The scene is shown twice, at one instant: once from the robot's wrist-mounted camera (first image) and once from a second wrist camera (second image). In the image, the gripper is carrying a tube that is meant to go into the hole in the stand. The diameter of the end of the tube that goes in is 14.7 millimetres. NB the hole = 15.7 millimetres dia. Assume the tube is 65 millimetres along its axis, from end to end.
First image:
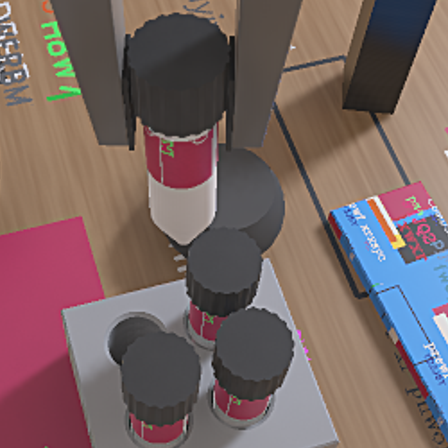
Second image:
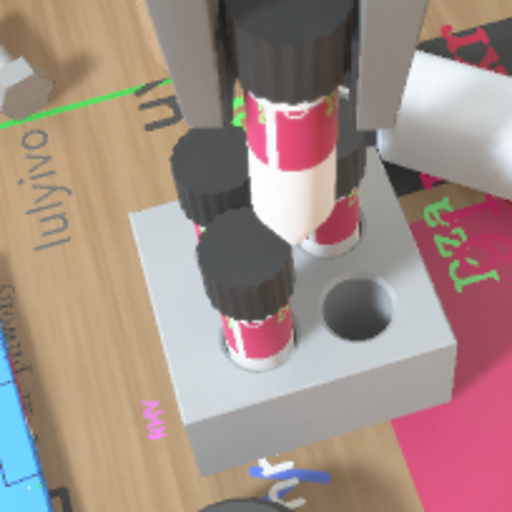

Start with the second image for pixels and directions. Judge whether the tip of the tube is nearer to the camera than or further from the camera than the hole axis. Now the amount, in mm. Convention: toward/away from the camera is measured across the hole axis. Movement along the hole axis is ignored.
8.0 mm nearer
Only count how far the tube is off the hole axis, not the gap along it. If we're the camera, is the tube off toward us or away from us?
toward us
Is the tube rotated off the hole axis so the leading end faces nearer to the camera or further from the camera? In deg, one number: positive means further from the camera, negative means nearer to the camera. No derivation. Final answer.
2
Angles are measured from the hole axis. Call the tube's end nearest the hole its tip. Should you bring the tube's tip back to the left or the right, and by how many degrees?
The right, 3°
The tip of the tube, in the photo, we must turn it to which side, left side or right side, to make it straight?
right
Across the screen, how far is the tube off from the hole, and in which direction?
11.6 mm to the left
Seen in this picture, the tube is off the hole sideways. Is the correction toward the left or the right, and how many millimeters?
Toward the right, 11.6 mm
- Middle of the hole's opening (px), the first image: (136, 341)
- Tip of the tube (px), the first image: (183, 238)
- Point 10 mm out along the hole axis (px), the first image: (136, 326)
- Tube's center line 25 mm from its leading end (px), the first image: (182, 178)
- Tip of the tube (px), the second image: (294, 235)
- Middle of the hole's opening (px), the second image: (357, 306)
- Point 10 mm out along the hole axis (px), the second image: (357, 283)
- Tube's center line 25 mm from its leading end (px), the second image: (292, 159)
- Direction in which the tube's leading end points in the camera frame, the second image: [0.01, 0.53, 0.85]
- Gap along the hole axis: 43.0 mm
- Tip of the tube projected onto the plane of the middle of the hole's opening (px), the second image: (306, 342)
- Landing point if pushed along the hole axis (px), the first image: (178, 313)
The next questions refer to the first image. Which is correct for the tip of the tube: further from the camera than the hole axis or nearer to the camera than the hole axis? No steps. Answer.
Further
